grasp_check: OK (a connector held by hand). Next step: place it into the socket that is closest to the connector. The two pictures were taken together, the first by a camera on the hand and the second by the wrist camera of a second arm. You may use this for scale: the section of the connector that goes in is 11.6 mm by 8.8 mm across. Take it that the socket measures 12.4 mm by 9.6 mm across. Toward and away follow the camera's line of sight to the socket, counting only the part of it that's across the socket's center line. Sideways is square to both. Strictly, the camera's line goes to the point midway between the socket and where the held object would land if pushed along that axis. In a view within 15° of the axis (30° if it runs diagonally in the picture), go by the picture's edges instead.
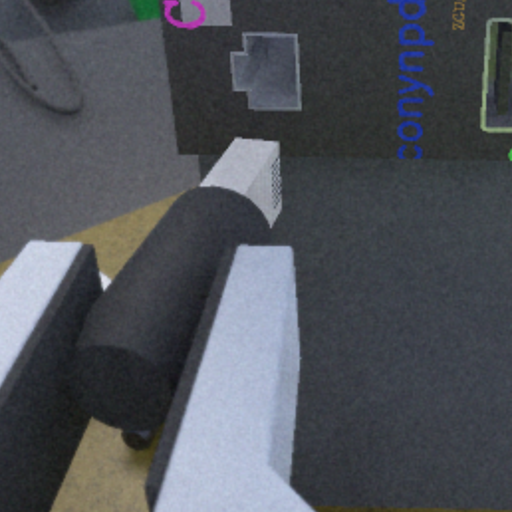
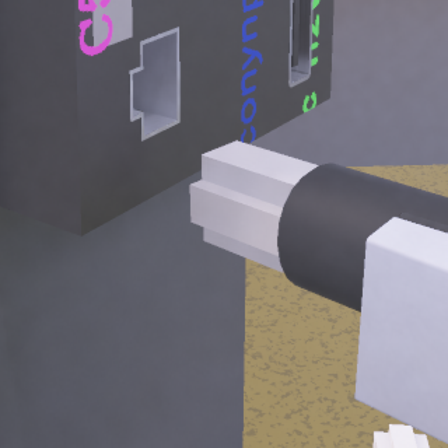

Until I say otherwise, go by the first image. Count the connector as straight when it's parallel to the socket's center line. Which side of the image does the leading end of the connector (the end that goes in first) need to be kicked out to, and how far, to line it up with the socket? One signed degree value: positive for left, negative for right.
9°

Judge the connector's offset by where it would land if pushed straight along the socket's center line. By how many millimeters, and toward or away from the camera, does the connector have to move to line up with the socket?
11.7 mm toward the camera.

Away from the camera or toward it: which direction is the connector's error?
Away from the camera.

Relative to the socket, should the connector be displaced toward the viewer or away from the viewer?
Toward the viewer
